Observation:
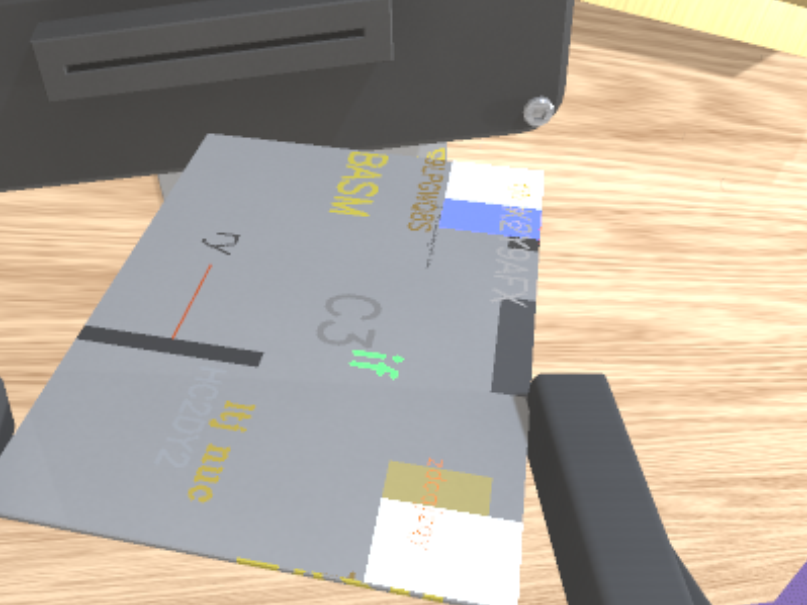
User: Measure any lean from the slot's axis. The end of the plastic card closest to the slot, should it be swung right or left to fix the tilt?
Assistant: It should be swung left.

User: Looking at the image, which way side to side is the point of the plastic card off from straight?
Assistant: Right

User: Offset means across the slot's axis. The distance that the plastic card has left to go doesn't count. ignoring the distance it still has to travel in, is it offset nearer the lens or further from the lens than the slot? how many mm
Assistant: further from the lens, 4.7 mm

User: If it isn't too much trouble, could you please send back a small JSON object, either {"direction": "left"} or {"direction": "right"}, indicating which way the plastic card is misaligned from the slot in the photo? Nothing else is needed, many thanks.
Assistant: {"direction": "right"}

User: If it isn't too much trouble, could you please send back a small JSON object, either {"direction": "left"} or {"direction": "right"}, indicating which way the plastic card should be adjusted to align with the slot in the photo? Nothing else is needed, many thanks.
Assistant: {"direction": "left"}

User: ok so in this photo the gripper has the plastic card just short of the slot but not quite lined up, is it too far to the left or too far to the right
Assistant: too far to the right

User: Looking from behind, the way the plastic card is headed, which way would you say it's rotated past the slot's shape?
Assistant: Clockwise.

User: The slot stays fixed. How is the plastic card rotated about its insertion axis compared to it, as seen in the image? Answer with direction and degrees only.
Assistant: clockwise 7 degrees

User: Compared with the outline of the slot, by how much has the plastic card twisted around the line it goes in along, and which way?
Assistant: Clockwise, 7°.
